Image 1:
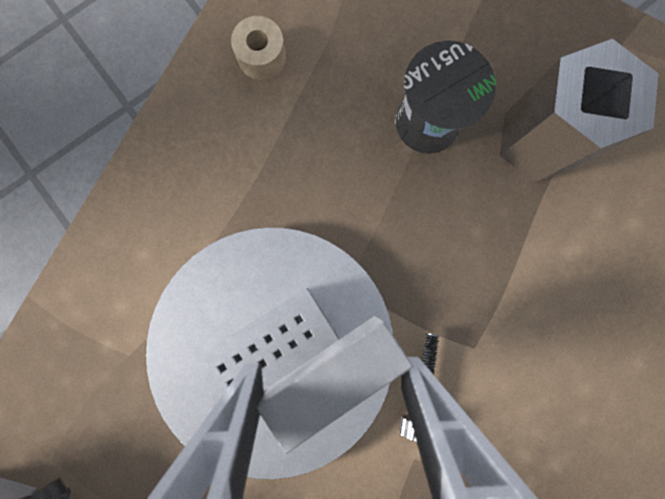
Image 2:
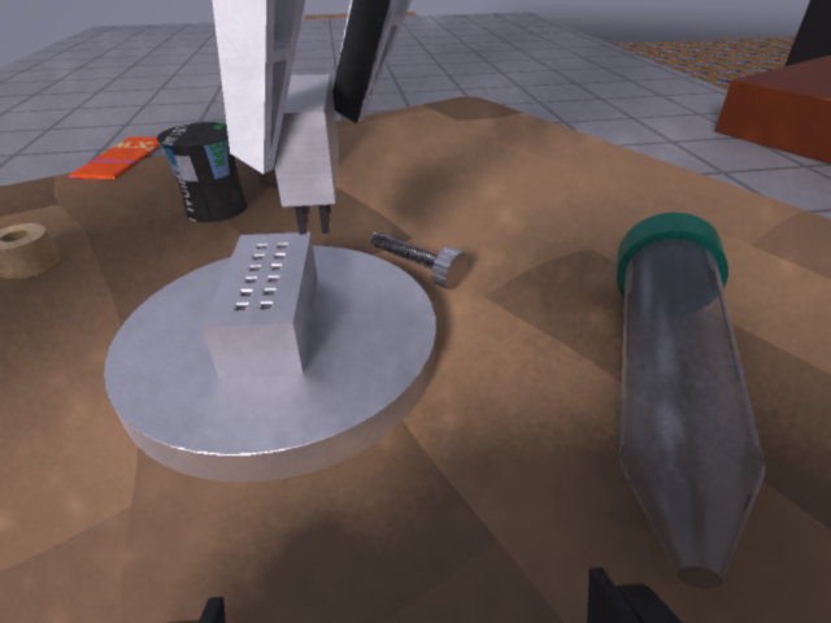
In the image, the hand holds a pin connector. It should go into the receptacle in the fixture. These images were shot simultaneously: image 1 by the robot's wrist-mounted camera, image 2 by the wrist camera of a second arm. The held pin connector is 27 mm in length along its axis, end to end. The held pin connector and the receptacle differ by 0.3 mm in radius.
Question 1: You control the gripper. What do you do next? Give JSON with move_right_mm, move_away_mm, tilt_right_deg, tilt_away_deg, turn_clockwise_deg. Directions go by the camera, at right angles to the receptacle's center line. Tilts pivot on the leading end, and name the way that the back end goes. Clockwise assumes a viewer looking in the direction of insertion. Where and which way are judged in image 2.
{"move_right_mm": -15.2, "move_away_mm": -12.2, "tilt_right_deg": 0, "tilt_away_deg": 0, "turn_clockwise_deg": 1}
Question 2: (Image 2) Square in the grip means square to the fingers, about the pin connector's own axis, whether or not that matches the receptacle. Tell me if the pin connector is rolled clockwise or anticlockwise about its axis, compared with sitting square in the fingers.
anticlockwise
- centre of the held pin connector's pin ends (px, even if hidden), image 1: [333, 365]
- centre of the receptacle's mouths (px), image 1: [265, 351]
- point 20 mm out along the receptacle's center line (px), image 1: [253, 362]
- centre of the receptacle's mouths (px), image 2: [263, 273]
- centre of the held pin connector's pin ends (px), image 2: [317, 207]
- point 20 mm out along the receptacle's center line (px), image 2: [245, 192]
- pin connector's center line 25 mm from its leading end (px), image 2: [303, 101]
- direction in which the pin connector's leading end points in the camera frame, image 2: [0.01, 0.80, 0.60]
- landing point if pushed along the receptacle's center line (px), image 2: [322, 239]
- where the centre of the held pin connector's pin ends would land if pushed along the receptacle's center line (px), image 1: [333, 360]
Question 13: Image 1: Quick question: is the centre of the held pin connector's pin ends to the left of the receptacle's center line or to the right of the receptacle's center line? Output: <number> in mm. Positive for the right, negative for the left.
19.4
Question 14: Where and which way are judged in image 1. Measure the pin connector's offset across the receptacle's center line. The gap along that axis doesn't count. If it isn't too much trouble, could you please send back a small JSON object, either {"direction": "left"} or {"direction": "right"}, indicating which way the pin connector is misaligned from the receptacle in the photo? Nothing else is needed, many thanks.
{"direction": "right"}
